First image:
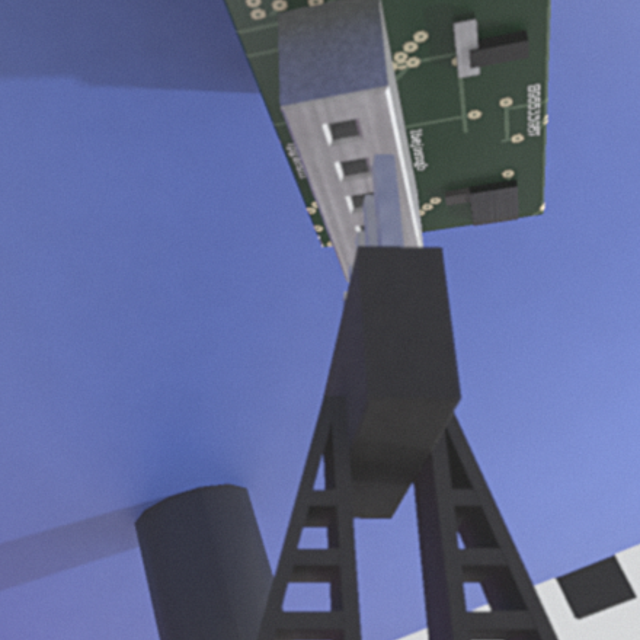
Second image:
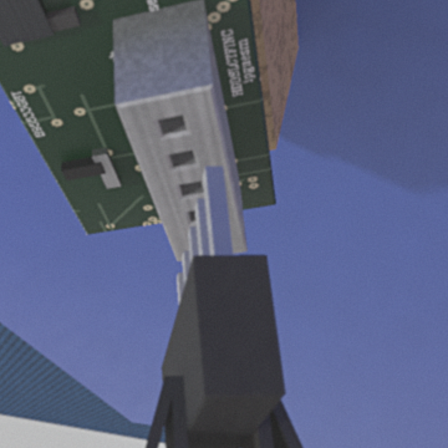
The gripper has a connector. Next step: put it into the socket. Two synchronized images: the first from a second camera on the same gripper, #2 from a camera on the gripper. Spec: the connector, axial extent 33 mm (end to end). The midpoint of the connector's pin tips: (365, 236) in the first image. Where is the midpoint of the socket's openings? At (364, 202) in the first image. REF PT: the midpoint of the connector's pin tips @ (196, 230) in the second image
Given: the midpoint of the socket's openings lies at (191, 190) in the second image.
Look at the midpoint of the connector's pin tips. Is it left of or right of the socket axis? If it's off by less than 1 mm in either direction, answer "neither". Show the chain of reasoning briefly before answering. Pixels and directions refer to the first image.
Leading end at (365, 236), socket at (364, 202)
Gap along the axis ≈ 6.4 mm
Pushed straight in, it lands at (361, 197)
Its miss has a component of 1.7 px left
Scale that way ≈ 7.26 px/mm
Offset = 1.7 / 7.26 = 0.2 mm
=> neither
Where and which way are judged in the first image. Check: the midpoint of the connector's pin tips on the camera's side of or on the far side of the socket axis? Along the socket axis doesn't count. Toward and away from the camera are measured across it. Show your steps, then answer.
The first image: leading end at (365, 236), socket at (364, 202)
The second image: leading end at (196, 230), socket at (191, 190)
Let g be the gap along the axis, d the offset away from the first image's camera, and s the offset to the right in the first image
s ≈ -0.2 mm
In the first image it looks 4.5 mm out along the axis: 0.83 g + 0.56 d = 4.5
In the second image it looks 6.1 mm out along the axis: 0.83 g - 0.56 d = 6.1
Solving: g = 6.4 mm, d = -1.4 mm
=> Camera's side
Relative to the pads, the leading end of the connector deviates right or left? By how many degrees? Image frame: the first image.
Right, 1°
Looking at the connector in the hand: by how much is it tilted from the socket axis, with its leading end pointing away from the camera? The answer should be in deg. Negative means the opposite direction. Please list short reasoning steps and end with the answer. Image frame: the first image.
If it were straight, the connector would be seen about 58° from end-on
It's seen about 56° from end-on
Its back end leans 58 - 56 = 2° towards the camera, so its leading end points away from the camera
=> 2
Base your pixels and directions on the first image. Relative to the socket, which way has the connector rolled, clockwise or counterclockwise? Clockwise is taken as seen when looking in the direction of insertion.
Clockwise
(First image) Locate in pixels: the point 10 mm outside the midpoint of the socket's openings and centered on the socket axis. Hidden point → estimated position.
(369, 264)
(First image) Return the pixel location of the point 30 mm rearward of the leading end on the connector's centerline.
(380, 448)
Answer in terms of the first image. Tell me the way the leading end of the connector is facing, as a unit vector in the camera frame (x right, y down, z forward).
[0.02, -0.86, 0.51]
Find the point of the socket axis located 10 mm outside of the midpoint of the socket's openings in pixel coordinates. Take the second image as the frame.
(196, 245)
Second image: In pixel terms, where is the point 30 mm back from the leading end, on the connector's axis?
(214, 420)
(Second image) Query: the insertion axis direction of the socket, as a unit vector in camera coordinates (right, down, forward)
[0.00, -0.89, 0.46]
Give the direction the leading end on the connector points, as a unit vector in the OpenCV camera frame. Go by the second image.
[-0.02, -0.90, 0.43]
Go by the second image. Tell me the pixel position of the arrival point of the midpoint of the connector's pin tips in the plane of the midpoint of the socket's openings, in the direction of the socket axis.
(193, 195)
